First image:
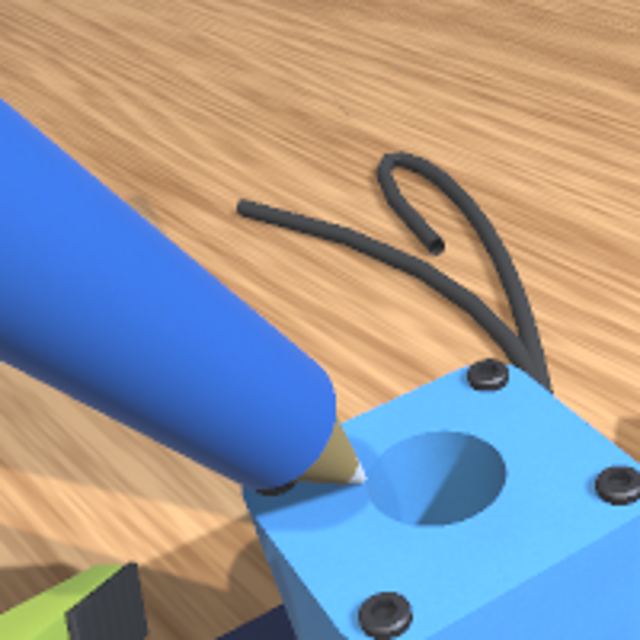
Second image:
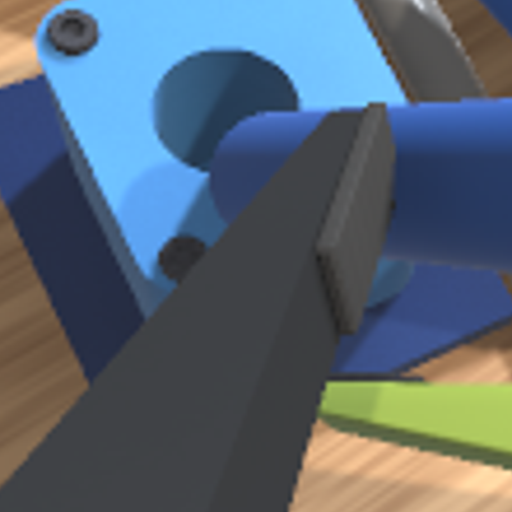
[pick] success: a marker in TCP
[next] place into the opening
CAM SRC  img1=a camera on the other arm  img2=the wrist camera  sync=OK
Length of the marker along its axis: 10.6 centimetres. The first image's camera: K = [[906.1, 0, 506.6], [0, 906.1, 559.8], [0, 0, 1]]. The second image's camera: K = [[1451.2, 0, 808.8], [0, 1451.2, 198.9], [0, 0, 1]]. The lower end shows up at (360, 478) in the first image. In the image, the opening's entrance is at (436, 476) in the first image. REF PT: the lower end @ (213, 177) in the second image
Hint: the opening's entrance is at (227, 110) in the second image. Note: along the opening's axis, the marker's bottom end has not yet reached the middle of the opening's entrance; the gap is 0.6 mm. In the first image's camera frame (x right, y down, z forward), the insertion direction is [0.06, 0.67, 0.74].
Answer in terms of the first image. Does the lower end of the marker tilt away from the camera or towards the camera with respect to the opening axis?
Away
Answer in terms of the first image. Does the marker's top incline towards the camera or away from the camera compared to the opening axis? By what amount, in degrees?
Towards, 24 degrees
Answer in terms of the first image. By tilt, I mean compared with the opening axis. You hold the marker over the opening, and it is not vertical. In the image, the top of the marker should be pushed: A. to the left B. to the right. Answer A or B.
B
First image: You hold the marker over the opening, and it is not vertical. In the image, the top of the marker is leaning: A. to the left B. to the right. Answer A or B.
A
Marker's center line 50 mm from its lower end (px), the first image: (103, 307)
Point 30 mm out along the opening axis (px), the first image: (406, 289)
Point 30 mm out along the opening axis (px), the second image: (220, 11)
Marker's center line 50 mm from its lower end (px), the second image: (375, 181)
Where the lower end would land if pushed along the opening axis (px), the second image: (213, 179)
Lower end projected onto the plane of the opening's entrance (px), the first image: (361, 481)
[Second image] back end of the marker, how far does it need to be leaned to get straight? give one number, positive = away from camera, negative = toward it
+24°
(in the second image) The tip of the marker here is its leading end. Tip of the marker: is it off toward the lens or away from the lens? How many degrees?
Away from the lens, 24°
